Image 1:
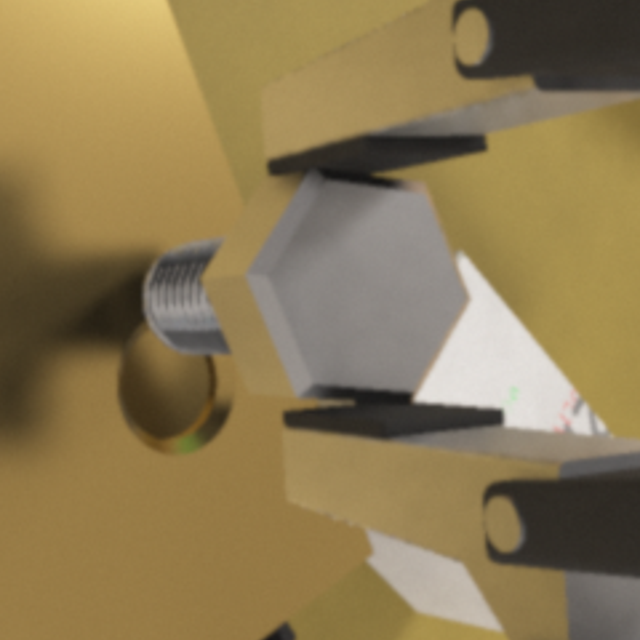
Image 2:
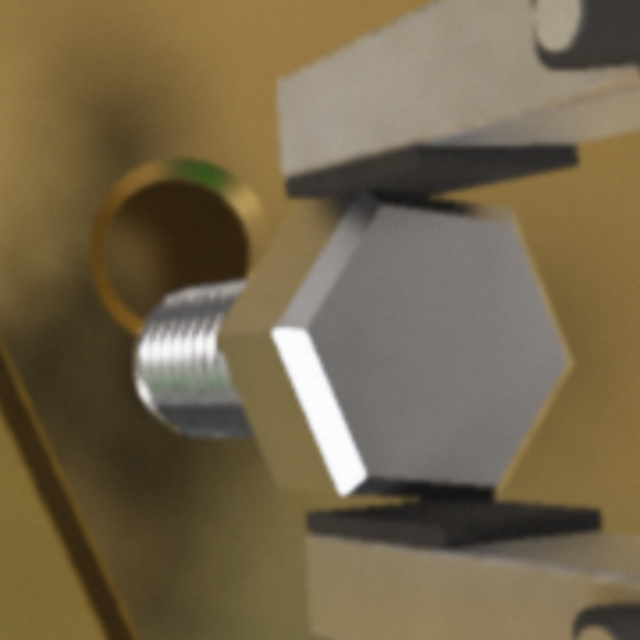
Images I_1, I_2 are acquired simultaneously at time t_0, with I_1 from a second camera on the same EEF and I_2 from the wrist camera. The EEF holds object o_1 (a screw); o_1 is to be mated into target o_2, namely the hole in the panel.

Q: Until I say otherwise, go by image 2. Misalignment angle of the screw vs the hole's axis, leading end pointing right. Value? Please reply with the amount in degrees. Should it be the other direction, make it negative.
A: -10
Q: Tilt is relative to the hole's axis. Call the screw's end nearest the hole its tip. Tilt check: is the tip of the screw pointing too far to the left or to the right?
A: left
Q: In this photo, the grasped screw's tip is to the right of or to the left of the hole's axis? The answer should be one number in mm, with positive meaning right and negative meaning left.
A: 0.7
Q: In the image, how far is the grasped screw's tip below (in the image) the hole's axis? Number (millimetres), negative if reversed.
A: 11.9
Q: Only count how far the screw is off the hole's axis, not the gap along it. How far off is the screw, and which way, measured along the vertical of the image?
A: 11.9 mm toward the bottom
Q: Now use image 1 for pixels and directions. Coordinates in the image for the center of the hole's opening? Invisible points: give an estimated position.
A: (178, 382)
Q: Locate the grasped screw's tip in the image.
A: (192, 298)
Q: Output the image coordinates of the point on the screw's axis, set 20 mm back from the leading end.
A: (259, 294)
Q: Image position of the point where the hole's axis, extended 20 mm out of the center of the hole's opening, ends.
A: (265, 386)
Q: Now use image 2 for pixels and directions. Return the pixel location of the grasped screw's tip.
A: (199, 362)
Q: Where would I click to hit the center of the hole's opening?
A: (182, 252)
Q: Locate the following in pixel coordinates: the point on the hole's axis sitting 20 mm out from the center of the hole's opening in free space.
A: (234, 236)
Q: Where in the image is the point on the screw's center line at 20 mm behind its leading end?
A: (289, 356)
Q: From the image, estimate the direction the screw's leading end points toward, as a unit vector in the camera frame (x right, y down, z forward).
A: [-0.38, 0.03, 0.93]
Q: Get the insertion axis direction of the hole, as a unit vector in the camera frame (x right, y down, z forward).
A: [-0.21, 0.02, 0.98]
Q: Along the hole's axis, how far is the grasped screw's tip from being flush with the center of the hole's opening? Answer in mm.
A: 4.7 mm
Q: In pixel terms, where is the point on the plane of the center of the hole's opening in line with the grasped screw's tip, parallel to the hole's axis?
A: (188, 363)
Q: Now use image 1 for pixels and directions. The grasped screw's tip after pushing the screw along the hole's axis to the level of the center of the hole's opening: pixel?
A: (173, 299)
